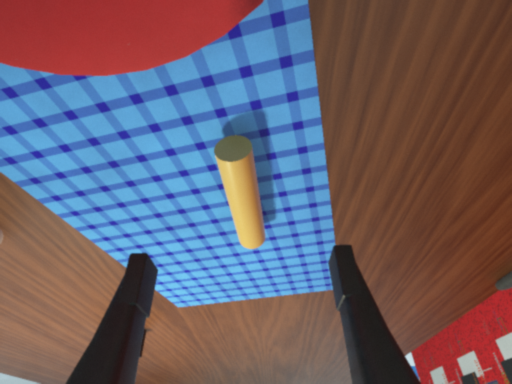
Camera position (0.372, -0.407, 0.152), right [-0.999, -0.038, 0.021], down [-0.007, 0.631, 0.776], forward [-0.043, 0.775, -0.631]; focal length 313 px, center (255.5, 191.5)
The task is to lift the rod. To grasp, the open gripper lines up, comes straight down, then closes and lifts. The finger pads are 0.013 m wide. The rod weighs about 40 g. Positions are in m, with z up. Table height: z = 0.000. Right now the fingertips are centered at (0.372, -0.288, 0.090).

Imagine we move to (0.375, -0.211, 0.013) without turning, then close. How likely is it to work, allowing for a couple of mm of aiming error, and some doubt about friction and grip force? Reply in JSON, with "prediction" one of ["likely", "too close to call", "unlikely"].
{"prediction": "too close to call"}

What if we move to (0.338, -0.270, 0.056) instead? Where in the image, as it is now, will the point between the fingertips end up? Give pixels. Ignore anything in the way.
(305, 215)

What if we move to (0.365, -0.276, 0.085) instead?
(256, 260)

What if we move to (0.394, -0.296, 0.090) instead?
(184, 248)

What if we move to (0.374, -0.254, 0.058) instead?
(238, 233)

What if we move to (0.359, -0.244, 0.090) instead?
(265, 297)

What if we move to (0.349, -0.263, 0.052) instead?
(284, 216)

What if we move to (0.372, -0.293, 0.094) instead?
(241, 259)
